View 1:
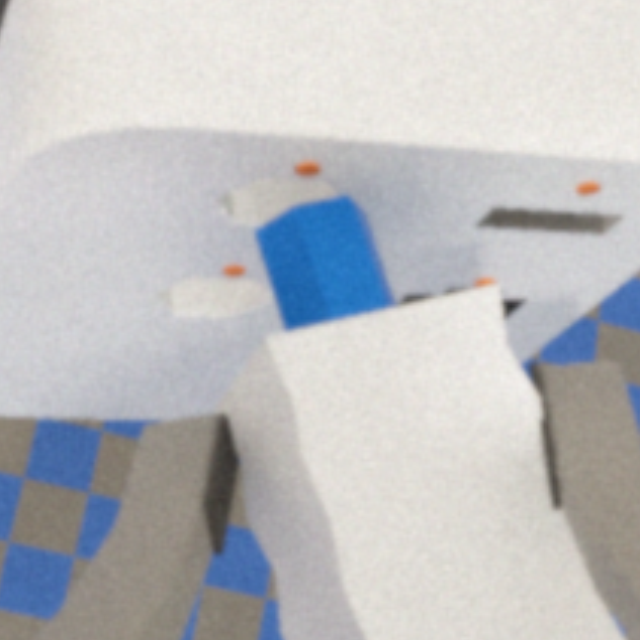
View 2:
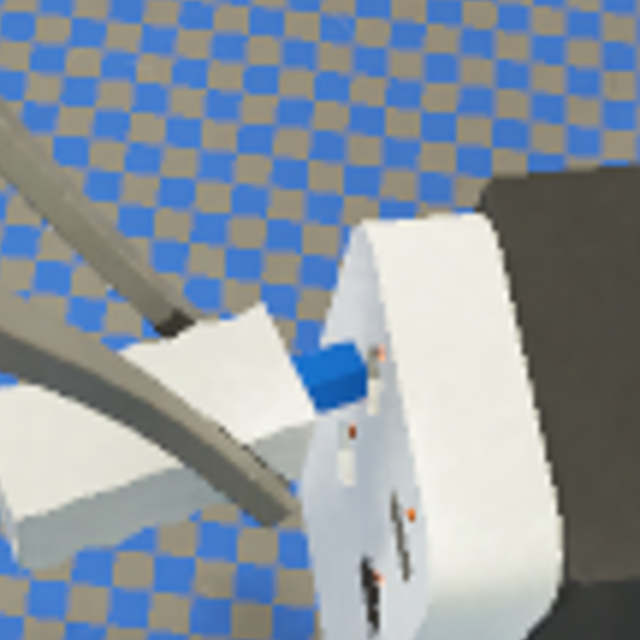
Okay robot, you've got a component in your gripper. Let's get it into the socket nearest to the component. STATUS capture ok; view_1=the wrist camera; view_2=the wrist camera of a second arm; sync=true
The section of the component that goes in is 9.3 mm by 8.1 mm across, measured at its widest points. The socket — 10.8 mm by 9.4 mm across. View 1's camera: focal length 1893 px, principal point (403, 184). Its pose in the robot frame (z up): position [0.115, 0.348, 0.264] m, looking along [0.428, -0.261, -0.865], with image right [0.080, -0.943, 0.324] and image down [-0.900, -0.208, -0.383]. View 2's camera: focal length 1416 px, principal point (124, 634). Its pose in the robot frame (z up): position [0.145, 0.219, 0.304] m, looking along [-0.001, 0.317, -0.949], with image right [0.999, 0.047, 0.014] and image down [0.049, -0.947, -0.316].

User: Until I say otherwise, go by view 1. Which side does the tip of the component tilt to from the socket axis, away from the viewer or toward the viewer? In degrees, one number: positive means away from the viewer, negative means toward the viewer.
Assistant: -4

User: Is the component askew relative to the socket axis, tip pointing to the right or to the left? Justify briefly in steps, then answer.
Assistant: Tip at (308, 218)
30 mm back along its center line: (431, 591)
If it were straight, that would be at (329, 606)
The difference has a component of 103.4 px to the right
At about 13.87 px/mm, that's 103.4 / 13.87 = 7.5 mm
Its tail end leans asin(7.5 / 30) = 14° that way, so its tip points to the left
=> Left

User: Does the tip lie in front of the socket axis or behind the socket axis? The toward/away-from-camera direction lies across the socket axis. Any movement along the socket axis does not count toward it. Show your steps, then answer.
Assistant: View 1: tip at (308, 218), socket at (280, 204)
View 2: tip at (355, 369), socket at (371, 381)
Let g be the gap along the axis, d the offset away from view 1's camera, and s the offset to the right in view 1
s ≈ 2.2 mm
In view 1 it looks 1.2 mm out along the axis: 0.93 g + 0.38 d = 1.2
In view 2 it looks -1.9 mm across the axis (down is positive): 0.7 d + 0.71 s = -1.9
Solving: g = 3.3 mm, d = -4.9 mm
=> In front

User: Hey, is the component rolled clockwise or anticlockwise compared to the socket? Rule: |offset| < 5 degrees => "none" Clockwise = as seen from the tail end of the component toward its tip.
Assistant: none

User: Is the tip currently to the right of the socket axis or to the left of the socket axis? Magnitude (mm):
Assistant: Right, 2.2 mm

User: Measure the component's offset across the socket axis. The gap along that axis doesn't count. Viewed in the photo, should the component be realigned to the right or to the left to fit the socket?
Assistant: Left
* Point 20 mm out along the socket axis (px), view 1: (292, 445)
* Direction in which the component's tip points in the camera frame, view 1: [-0.31, -0.90, 0.30]
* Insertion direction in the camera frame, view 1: [-0.07, -0.92, 0.38]
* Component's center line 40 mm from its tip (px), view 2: (79, 462)
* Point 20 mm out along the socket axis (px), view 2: (229, 394)
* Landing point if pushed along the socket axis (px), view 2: (379, 366)
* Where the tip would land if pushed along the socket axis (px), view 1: (306, 179)
